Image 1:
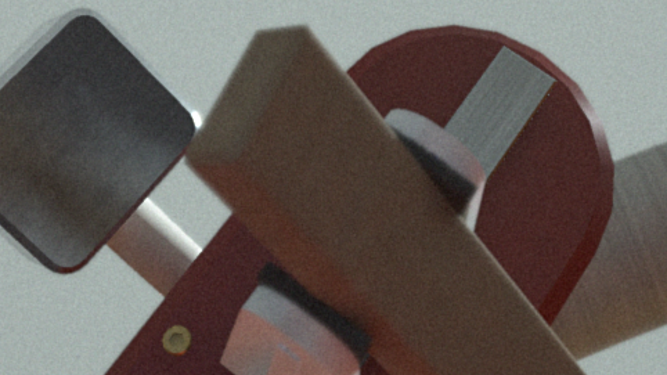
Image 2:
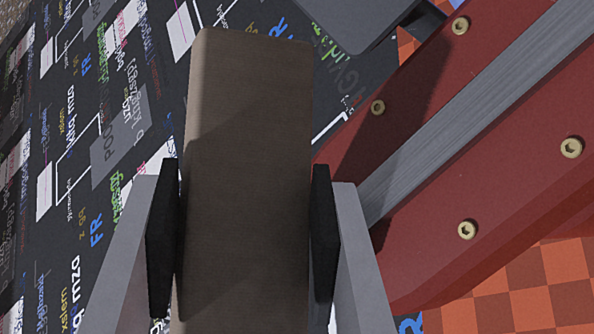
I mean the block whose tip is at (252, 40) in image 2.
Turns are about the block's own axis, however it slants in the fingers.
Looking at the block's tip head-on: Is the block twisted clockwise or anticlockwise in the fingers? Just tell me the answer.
anticlockwise
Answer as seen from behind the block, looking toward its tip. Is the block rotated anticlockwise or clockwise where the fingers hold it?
clockwise
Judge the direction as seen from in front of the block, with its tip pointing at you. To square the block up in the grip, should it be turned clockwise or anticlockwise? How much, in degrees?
clockwise, 16 degrees
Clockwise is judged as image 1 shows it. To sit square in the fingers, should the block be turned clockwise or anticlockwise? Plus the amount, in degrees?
clockwise, 16 degrees
